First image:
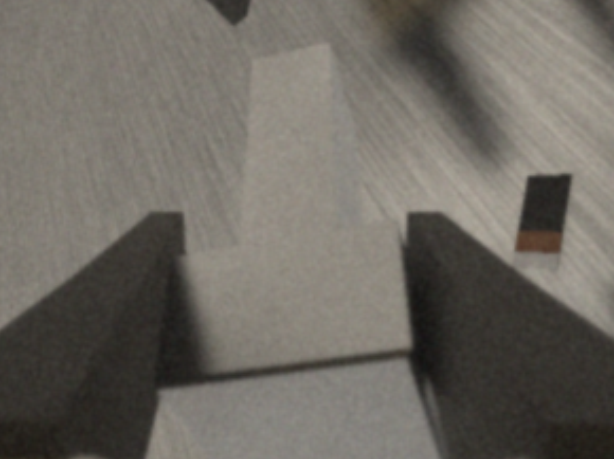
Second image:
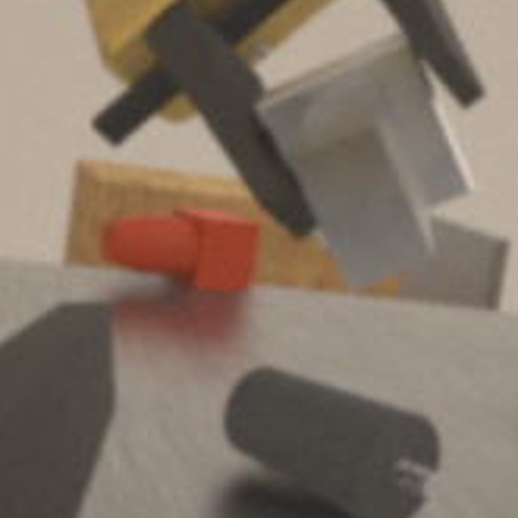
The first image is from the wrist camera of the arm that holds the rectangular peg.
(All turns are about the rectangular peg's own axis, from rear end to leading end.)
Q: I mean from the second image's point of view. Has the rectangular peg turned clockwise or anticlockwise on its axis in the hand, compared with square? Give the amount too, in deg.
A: clockwise, 15°
